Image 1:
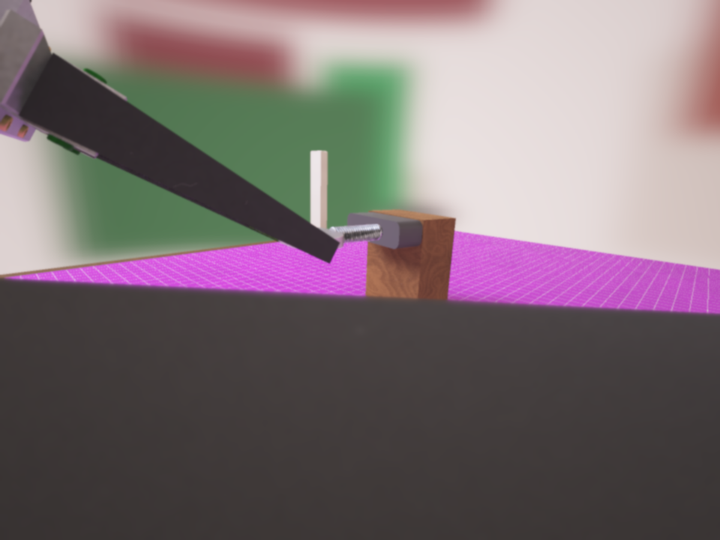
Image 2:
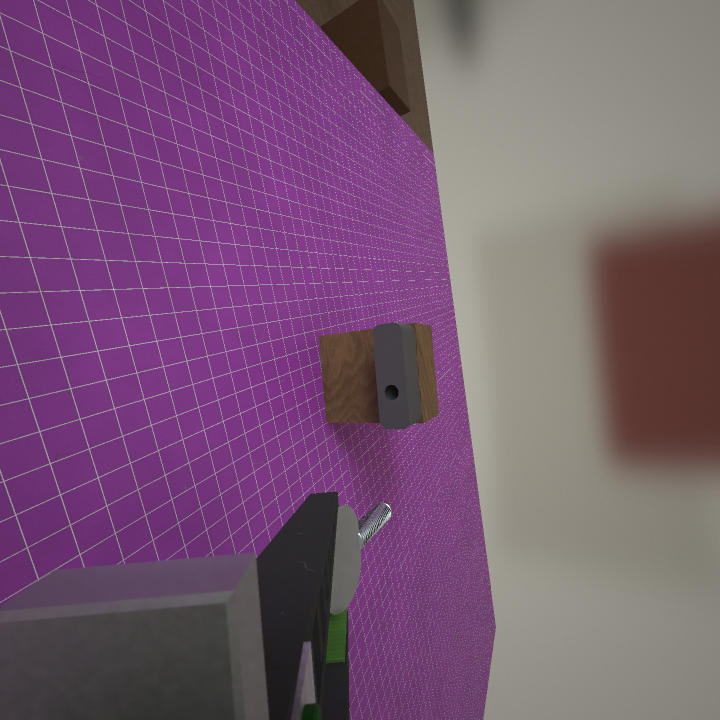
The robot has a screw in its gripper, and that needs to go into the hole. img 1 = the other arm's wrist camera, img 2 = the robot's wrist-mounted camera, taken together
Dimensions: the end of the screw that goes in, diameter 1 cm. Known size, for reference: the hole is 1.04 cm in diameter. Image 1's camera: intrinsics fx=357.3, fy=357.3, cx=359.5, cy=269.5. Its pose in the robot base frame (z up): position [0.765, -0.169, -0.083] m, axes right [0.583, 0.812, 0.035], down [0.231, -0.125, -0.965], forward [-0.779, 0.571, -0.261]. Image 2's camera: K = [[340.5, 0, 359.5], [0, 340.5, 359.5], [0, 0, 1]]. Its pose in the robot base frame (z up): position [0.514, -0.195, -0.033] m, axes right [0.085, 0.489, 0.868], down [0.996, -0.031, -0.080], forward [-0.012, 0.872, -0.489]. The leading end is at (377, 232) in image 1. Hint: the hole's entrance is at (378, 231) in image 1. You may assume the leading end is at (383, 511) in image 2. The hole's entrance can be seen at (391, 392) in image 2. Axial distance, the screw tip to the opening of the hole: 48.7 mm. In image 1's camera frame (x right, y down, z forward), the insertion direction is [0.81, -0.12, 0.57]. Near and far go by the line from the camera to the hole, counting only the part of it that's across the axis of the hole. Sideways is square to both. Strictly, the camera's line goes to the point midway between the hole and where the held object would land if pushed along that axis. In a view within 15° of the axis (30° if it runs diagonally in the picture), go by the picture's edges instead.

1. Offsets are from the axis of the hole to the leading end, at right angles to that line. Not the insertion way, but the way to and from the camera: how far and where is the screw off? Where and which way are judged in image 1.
60.0 mm too close to the camera
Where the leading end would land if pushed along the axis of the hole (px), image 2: (415, 480)
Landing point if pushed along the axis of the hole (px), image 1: (432, 227)
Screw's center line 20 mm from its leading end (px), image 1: (350, 234)
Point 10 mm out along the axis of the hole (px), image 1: (369, 232)

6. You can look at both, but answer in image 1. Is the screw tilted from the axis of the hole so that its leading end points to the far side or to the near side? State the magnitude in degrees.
0.2 degrees to the near side
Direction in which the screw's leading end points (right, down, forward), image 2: [0.49, -0.03, 0.87]
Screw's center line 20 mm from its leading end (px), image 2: (366, 528)
